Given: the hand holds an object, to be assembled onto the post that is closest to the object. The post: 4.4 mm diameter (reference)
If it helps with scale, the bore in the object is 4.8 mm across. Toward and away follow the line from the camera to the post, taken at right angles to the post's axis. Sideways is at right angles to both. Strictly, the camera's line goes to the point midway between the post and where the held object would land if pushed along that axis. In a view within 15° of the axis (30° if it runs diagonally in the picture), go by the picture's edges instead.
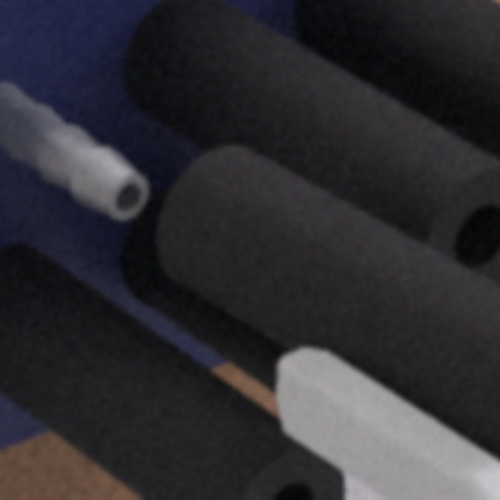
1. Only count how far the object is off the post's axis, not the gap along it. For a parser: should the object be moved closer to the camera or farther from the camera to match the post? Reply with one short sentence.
It should be moved farther from the camera.
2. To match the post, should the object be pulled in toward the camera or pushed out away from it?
Pushed out
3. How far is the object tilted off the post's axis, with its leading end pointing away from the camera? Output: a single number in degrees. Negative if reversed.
-2
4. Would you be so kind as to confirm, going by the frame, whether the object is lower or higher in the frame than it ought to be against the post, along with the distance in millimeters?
Higher, 2 mm
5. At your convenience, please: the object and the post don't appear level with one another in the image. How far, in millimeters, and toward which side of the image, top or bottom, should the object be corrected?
Toward the bottom, 2 mm
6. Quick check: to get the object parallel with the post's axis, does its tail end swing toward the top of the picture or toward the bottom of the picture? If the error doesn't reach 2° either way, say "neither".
down
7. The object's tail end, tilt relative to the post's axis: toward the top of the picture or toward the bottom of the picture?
up
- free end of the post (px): (128, 197)
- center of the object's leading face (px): (210, 214)
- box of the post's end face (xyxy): [108, 174, 148, 219]
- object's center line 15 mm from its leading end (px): (366, 302)
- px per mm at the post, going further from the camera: 10.0
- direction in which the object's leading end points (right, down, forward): [-0.58, -0.30, 0.75]
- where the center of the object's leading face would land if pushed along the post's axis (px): (124, 157)
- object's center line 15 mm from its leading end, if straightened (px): (356, 308)
